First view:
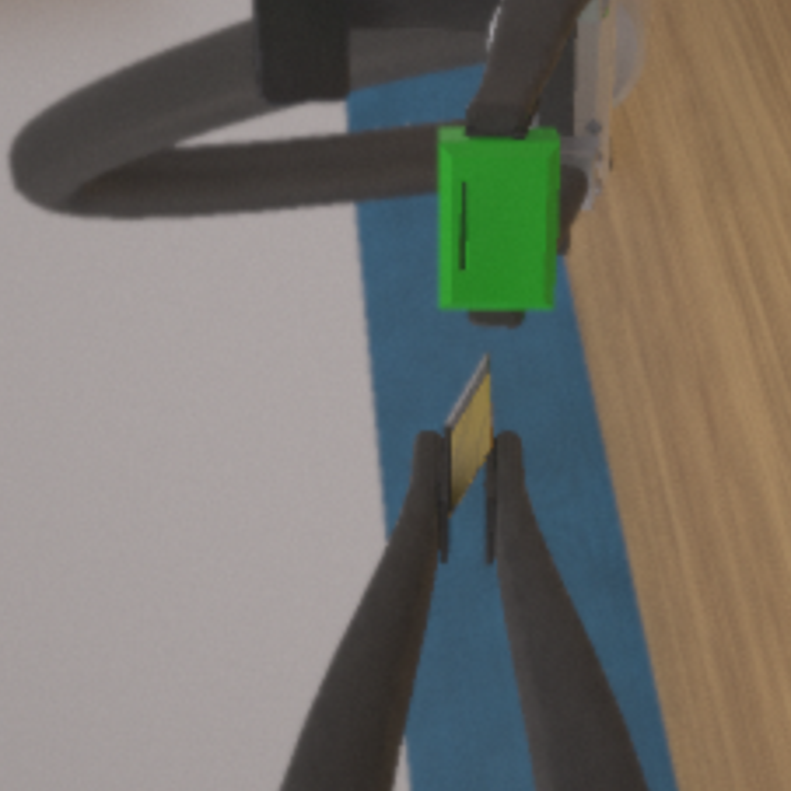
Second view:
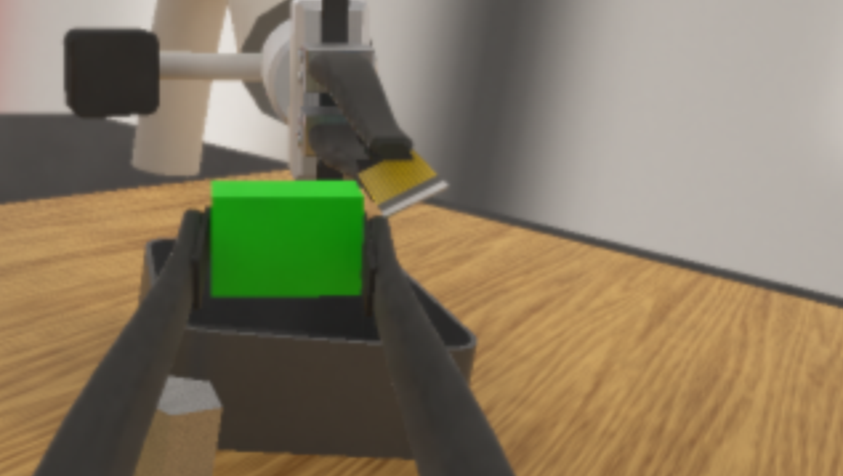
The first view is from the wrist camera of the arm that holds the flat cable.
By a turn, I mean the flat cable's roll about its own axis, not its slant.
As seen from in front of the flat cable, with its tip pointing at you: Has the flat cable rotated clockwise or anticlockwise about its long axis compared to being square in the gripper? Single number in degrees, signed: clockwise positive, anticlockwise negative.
-28

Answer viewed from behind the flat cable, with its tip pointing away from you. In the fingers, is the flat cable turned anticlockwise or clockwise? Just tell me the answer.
Clockwise

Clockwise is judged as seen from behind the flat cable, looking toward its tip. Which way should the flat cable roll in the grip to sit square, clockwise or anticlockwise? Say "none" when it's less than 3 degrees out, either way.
Anticlockwise

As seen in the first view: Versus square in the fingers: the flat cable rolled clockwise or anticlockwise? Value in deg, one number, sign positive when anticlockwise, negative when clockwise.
-28
